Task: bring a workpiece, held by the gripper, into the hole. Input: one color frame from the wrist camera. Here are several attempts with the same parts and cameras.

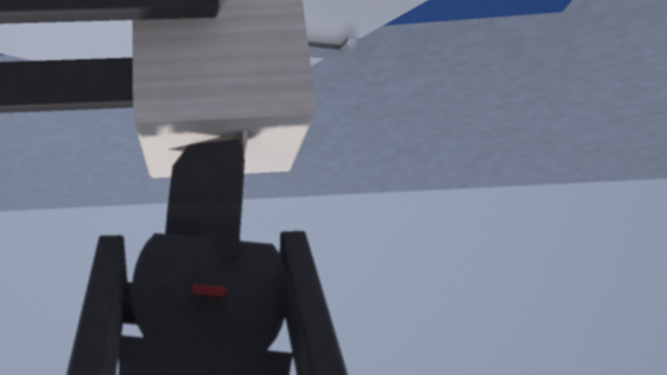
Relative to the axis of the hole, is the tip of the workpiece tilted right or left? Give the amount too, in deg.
8.0° right

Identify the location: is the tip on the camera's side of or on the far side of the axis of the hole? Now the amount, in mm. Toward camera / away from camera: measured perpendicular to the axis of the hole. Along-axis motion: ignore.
8 mm to the camera's side

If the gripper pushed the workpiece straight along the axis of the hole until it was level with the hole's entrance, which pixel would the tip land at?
x=220, y=132

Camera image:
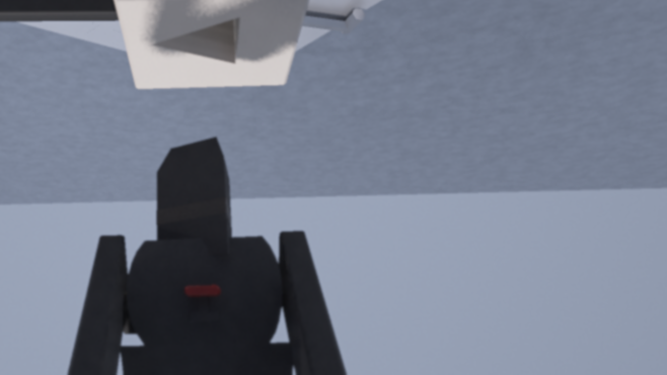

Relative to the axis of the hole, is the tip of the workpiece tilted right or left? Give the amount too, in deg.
0.0°

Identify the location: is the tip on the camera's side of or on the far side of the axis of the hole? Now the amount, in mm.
7 mm to the far side

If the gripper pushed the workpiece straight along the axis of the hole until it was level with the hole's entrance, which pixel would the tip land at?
x=200, y=61
